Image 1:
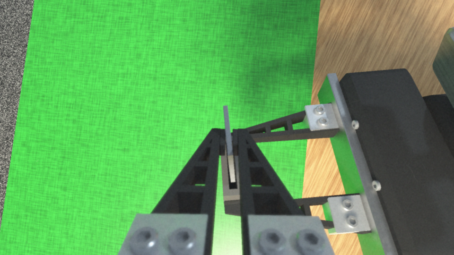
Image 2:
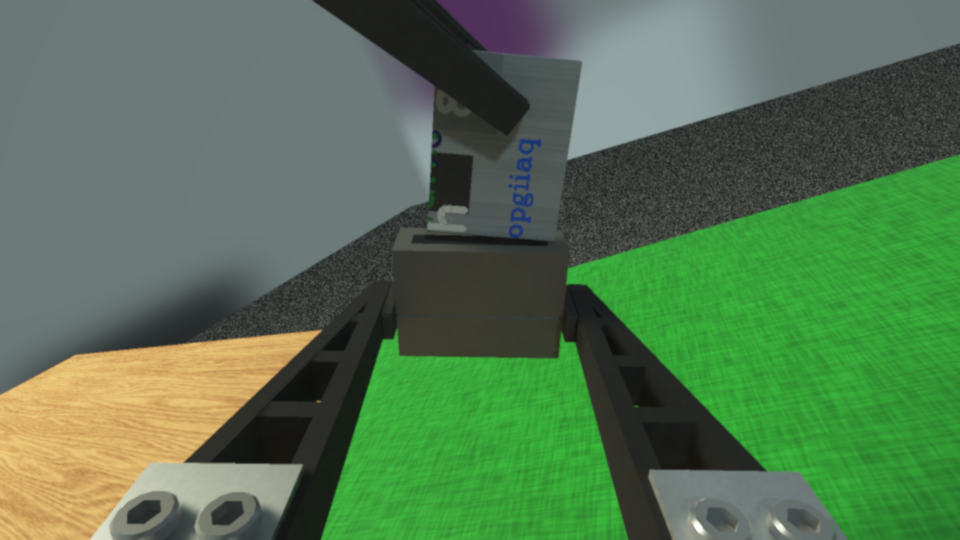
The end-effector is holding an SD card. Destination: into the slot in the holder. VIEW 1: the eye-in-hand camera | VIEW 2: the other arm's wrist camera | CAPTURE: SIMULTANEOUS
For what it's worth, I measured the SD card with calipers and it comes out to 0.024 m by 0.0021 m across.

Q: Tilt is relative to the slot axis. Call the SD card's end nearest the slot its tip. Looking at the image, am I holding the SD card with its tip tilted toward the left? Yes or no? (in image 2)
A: Yes

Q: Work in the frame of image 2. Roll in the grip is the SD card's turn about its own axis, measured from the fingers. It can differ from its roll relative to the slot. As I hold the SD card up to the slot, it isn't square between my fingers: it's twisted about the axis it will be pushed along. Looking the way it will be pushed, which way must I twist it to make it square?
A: Clockwise

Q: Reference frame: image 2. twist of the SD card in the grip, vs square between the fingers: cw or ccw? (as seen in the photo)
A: ccw

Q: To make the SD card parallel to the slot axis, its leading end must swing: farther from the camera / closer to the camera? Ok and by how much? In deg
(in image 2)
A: farther, 3°

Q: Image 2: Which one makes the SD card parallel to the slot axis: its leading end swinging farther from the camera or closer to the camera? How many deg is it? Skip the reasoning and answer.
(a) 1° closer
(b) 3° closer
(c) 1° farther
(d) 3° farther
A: d
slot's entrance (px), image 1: (231, 164)
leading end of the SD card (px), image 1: (230, 159)
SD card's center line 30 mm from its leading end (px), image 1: (227, 131)
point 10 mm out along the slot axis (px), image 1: (231, 157)
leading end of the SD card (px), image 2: (491, 235)
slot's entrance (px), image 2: (481, 240)
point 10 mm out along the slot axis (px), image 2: (482, 190)
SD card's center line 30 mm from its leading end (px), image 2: (508, 66)
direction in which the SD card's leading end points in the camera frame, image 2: [-0.09, 0.91, 0.41]
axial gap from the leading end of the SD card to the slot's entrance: 1.0 mm
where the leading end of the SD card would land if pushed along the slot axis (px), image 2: (491, 240)
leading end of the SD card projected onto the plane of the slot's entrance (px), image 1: (230, 160)

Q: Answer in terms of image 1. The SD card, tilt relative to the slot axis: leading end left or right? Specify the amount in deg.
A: right, 4°

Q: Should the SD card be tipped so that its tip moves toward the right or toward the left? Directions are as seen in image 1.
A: Its tip should move toward the left.

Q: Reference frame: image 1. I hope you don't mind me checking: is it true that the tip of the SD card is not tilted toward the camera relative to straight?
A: No
